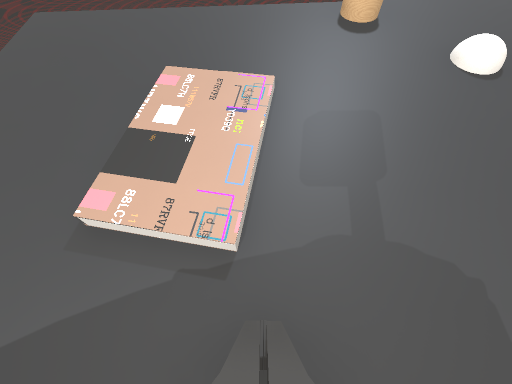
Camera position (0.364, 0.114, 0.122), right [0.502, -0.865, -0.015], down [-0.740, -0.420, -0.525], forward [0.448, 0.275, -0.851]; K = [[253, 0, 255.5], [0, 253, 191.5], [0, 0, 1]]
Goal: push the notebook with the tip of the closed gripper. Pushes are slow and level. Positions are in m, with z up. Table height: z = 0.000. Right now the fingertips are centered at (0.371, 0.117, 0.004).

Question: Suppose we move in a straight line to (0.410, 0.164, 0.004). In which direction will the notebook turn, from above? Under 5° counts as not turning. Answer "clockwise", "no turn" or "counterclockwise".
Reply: no turn
